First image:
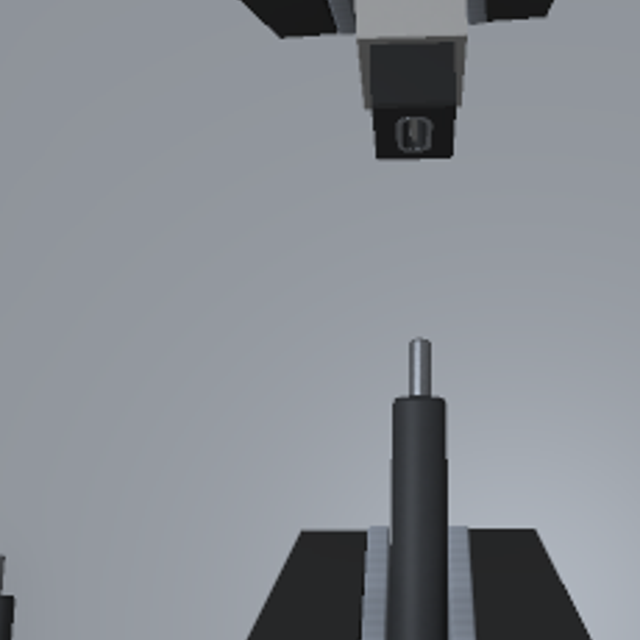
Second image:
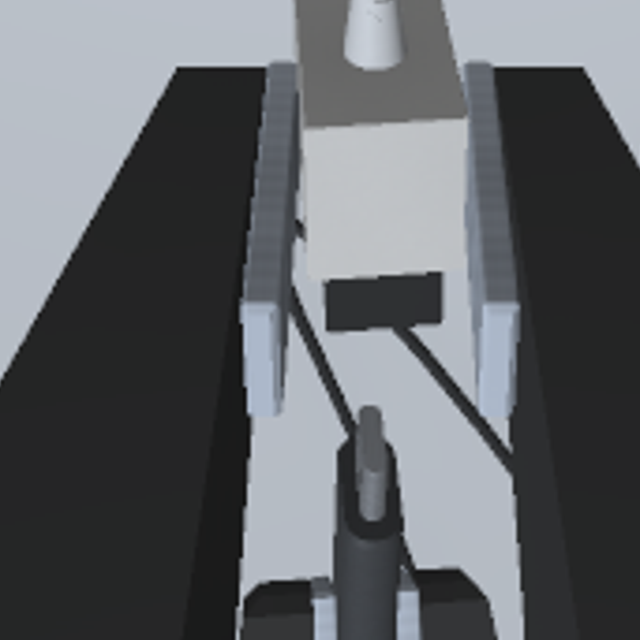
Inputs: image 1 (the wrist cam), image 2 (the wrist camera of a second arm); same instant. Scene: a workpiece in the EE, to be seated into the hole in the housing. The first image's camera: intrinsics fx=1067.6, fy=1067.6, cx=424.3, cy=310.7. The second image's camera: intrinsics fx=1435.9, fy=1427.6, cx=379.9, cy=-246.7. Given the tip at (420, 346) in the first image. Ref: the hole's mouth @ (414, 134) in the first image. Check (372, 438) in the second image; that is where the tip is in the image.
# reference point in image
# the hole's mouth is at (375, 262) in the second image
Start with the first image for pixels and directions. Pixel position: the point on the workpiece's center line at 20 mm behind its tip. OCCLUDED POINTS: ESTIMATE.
(419, 520)
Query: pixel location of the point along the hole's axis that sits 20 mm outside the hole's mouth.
(419, 292)
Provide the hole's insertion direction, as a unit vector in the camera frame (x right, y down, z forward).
[-0.03, -0.96, 0.27]
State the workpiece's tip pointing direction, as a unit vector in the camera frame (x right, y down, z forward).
[0.00, -0.96, 0.27]
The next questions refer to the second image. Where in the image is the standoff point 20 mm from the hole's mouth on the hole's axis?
(376, 415)
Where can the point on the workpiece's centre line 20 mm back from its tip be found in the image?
(365, 568)
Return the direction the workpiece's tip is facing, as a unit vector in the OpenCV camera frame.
[0.04, -0.90, -0.44]
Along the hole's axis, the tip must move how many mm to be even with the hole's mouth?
26 mm
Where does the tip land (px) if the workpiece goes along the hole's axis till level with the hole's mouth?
(371, 244)
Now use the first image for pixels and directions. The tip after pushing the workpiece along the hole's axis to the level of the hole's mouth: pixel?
(413, 142)
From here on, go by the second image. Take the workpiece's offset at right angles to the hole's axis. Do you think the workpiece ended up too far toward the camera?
No
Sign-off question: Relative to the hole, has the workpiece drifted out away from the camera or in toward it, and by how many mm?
Out away from the camera, 2 mm
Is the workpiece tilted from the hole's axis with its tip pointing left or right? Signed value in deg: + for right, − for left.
2
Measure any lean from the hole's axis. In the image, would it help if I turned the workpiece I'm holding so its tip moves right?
No
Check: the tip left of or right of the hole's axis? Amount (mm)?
0 mm
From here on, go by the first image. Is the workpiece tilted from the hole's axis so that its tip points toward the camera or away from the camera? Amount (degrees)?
0 degrees
